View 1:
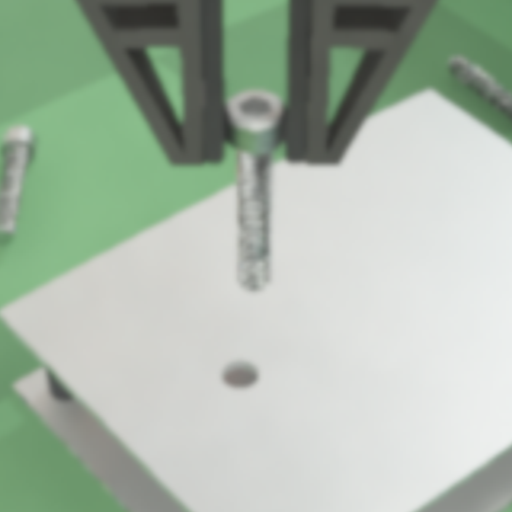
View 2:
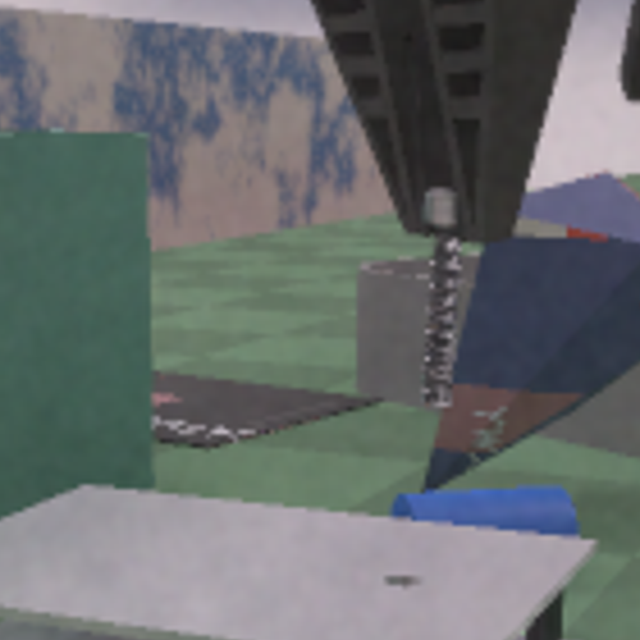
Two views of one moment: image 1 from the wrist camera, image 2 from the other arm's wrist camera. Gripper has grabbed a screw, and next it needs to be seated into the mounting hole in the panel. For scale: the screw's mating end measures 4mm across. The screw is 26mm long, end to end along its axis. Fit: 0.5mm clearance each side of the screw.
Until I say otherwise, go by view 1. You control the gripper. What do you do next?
Swing the screw's tail end 2° away from the camera, pivoting on its bottom. Move the screw 1.7 mm left and 5.1 mm away from the camera. Then guide it straight in.
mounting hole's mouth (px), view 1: x=240, y=374
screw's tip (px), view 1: x=254, y=280
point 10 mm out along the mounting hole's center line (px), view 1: x=239, y=321
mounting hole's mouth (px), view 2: x=403, y=580
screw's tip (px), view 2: x=436, y=403
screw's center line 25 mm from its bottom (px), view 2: x=450, y=195
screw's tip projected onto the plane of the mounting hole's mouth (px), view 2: x=429, y=572
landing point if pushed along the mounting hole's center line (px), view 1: x=253, y=404
